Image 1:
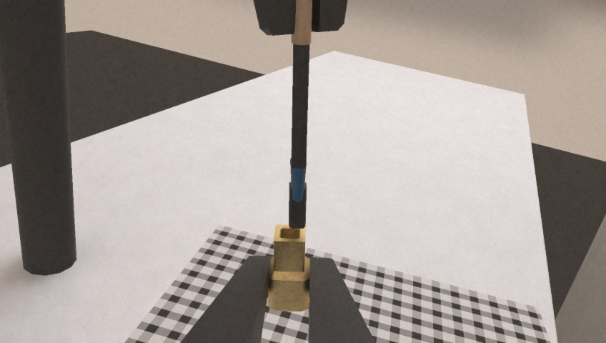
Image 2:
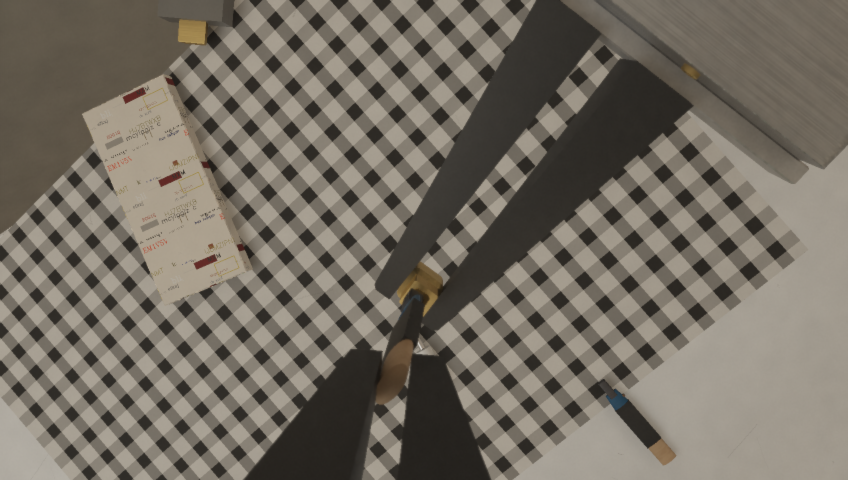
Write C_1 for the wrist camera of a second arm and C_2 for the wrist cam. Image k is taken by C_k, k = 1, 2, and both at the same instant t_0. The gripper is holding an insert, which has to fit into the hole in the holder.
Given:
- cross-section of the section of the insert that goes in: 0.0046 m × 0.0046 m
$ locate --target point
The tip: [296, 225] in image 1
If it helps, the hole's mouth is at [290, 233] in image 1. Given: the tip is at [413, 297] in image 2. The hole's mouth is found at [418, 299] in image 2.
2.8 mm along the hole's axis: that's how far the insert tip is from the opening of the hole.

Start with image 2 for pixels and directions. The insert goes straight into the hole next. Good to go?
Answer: Not yet. Tilt the insert's back end 2° up in the image, pivoting on its tip. Turn it 3° clockwise, as seen from its back end. Shift the insert 1.2 mm right and 1.4 mm down in the image. Then guide it straight in.
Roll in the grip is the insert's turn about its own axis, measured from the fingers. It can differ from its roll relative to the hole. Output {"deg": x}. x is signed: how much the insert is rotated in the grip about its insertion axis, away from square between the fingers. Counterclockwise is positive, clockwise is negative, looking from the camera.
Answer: {"deg": -29}
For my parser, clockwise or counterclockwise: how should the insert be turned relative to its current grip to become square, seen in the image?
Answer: counterclockwise
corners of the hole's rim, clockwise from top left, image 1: [281, 227], [299, 228], [299, 238], [279, 237]
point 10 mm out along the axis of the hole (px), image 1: [290, 200]
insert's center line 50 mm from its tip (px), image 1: [301, 34]
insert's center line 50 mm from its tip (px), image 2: [397, 361]
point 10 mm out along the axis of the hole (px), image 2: [417, 308]
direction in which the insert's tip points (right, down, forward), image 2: [0.06, -0.20, 0.98]
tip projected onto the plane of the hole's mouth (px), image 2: [414, 294]
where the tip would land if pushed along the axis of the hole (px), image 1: [296, 234]
